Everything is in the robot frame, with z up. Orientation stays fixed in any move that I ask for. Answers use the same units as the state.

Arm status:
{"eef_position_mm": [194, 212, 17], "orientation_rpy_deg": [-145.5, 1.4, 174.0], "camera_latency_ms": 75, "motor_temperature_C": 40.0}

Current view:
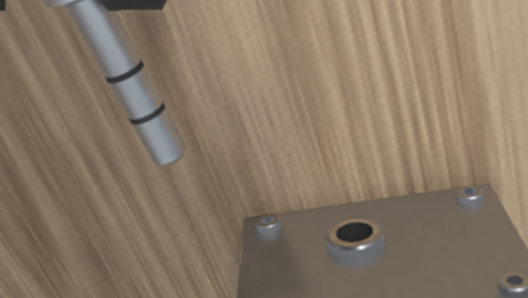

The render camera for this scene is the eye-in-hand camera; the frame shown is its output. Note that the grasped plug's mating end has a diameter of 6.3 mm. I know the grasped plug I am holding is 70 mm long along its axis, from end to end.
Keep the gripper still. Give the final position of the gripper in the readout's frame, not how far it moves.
[194, 212, 17]
